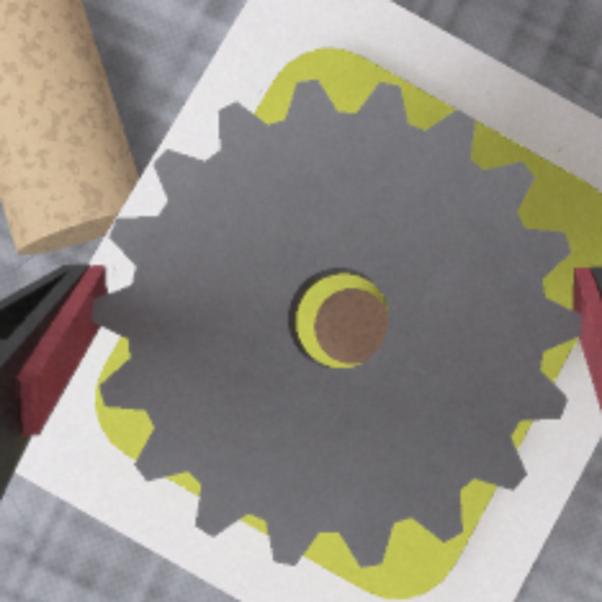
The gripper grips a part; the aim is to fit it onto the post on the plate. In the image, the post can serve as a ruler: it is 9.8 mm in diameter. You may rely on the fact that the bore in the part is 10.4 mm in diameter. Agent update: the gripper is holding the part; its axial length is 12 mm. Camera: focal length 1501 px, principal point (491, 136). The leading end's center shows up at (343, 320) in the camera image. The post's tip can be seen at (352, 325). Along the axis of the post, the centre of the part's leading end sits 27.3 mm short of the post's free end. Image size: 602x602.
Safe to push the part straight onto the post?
Yes. It's lined up and straight, so push it straight on.
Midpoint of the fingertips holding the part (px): (342, 290)
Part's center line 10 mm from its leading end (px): (339, 318)
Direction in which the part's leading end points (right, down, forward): [-0.06, 0.15, 0.99]
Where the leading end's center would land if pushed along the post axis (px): (352, 325)
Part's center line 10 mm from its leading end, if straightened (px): (339, 318)
